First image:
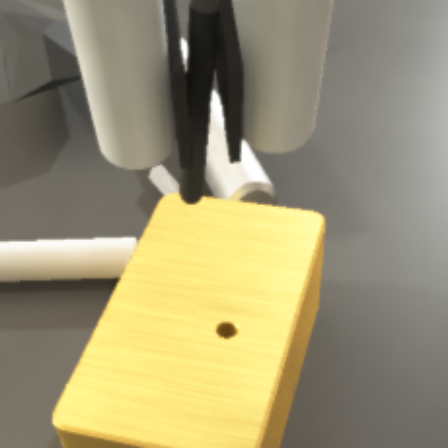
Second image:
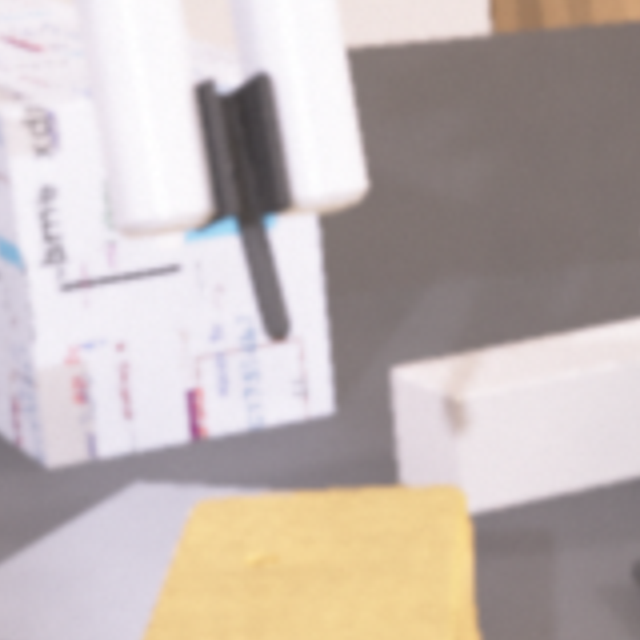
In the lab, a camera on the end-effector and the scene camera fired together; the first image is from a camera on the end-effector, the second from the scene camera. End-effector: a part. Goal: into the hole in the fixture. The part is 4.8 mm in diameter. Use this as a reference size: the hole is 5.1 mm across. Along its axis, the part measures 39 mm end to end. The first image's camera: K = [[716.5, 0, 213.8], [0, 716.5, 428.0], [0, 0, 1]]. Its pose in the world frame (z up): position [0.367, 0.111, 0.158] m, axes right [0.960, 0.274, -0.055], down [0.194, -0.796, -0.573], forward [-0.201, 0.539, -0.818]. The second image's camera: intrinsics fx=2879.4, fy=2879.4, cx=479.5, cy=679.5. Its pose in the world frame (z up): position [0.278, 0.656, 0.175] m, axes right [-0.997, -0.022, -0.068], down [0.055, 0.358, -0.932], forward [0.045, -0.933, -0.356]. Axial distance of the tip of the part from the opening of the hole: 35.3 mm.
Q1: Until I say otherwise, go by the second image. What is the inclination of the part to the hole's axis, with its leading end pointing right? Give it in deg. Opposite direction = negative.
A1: 9
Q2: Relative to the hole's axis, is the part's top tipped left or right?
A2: Left
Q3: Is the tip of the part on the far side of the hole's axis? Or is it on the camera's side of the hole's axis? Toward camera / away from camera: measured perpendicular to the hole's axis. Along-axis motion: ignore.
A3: Camera's side
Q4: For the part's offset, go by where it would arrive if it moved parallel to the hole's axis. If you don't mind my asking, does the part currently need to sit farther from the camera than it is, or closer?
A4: farther
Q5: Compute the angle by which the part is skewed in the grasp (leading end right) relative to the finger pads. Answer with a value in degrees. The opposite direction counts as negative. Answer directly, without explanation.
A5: 8
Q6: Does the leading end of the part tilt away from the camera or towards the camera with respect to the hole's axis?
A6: Towards
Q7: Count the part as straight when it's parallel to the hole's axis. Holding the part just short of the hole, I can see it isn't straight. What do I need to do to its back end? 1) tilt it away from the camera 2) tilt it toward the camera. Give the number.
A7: 2
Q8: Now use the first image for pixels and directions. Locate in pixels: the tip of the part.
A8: (190,201)
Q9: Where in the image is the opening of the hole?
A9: (226,329)
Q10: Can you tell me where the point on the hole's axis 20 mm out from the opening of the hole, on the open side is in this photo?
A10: (223,265)
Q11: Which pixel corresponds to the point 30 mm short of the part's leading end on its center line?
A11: (201,58)
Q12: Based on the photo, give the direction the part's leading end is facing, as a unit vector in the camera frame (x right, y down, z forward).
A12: [-0.09, 0.51, 0.86]
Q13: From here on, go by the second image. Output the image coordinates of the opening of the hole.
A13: (263,559)
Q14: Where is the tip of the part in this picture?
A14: (280,341)
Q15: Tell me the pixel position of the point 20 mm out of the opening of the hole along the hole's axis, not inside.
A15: (251,438)
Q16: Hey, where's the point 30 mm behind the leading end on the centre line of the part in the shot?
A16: (232,150)
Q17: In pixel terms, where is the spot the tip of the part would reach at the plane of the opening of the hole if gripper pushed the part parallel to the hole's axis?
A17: (301,558)
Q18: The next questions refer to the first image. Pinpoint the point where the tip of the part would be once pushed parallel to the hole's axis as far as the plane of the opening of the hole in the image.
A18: (202,324)
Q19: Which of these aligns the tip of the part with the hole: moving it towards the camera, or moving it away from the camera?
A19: Towards
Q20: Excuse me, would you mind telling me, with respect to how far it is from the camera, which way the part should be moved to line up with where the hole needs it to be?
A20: Nearer the camera
